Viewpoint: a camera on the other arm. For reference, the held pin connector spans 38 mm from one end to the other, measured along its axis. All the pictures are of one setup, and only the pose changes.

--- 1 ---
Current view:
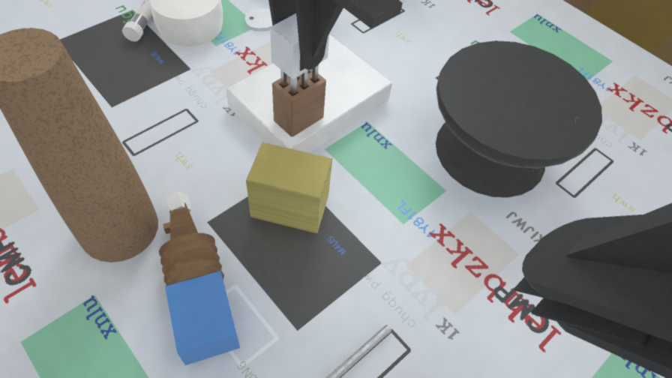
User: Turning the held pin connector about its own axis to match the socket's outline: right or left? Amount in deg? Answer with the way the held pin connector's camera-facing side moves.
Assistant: left, 1.9°
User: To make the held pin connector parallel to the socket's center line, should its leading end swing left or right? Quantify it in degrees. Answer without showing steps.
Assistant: 0.0°
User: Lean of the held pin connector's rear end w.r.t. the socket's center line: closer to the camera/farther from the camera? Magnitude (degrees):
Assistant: 0.0°
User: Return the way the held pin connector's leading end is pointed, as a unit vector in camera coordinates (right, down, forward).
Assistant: [-0.06, 0.56, 0.83]

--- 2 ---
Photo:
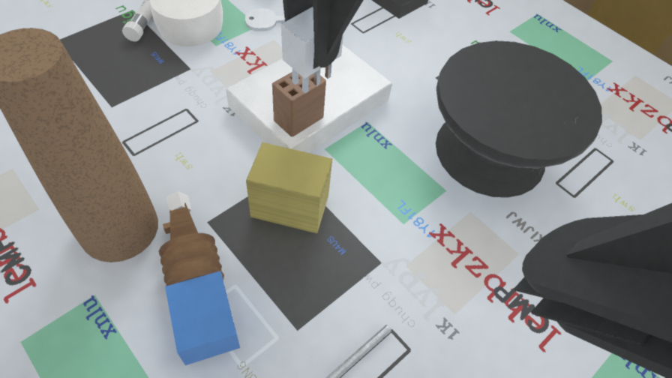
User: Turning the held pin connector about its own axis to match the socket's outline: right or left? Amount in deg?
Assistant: left, 0.4°
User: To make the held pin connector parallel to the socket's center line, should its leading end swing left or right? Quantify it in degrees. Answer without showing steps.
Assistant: left, 1.0°
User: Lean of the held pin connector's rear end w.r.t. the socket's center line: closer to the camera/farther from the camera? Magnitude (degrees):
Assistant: closer, 1.8°
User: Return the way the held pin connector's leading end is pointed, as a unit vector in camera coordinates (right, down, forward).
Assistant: [-0.05, 0.53, 0.85]

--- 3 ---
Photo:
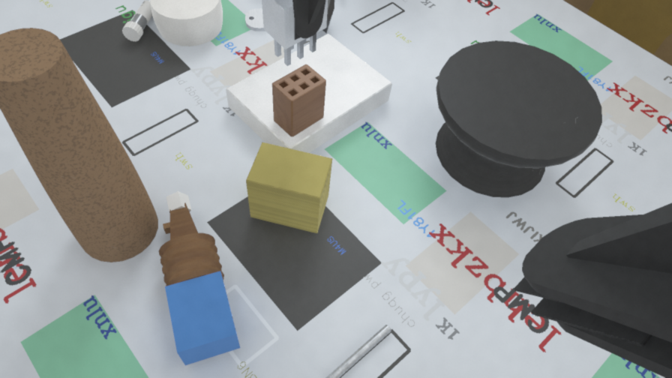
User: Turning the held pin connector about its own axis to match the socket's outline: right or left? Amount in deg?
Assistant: right, 2.2°
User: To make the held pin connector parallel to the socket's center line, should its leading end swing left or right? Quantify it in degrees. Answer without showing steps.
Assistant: left, 0.7°
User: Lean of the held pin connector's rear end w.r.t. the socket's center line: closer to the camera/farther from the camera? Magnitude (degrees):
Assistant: closer, 2.6°
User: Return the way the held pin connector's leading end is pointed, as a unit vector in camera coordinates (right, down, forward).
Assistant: [-0.05, 0.52, 0.85]

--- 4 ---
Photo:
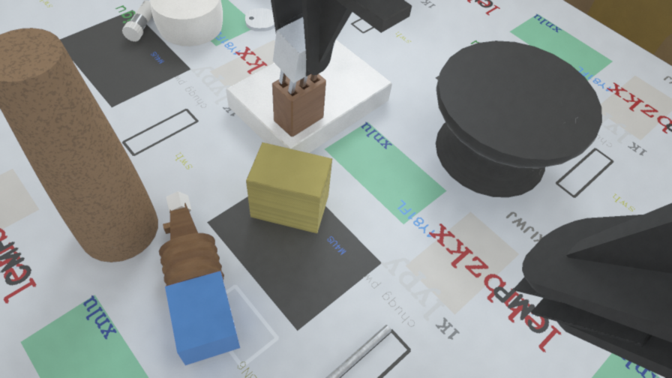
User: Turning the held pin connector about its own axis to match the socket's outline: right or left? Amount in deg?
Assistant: 0.0°
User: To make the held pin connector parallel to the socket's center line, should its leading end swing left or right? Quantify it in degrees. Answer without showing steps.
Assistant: right, 6.8°
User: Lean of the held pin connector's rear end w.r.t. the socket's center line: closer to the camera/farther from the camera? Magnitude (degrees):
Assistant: closer, 7.7°
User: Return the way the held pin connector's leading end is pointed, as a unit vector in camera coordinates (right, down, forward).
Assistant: [-0.18, 0.43, 0.88]

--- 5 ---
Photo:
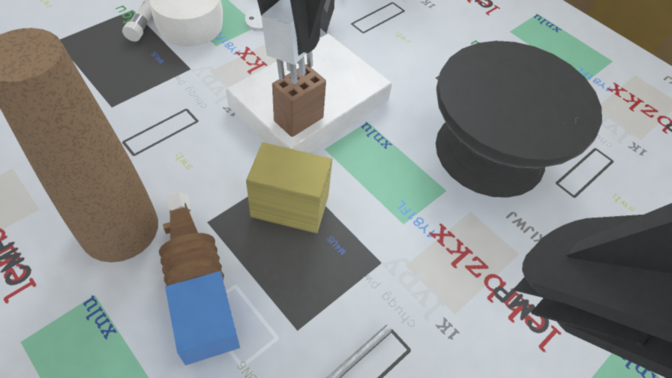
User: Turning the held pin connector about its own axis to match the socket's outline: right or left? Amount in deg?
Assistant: left, 17.6°
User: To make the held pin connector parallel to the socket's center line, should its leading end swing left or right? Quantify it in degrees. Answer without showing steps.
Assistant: left, 4.9°
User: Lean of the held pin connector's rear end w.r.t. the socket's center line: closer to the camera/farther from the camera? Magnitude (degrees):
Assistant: farther, 6.5°
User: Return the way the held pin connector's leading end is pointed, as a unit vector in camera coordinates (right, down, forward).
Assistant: [0.03, 0.65, 0.76]

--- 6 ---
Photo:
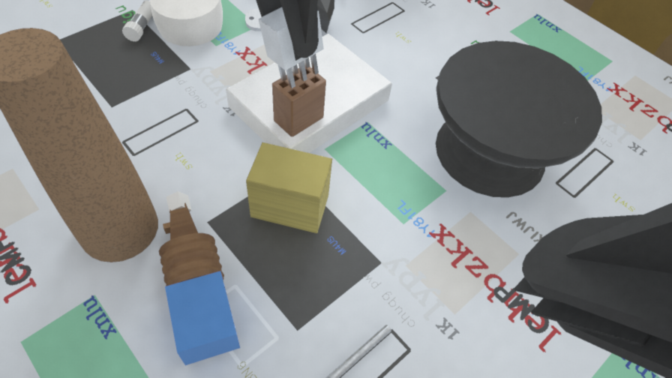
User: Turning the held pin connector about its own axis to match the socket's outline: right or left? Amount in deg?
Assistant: right, 4.3°
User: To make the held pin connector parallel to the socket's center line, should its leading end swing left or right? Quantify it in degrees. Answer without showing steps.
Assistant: left, 9.7°
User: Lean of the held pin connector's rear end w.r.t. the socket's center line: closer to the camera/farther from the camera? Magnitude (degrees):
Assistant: farther, 5.5°
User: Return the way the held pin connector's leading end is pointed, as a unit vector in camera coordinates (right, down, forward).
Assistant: [0.11, 0.63, 0.77]
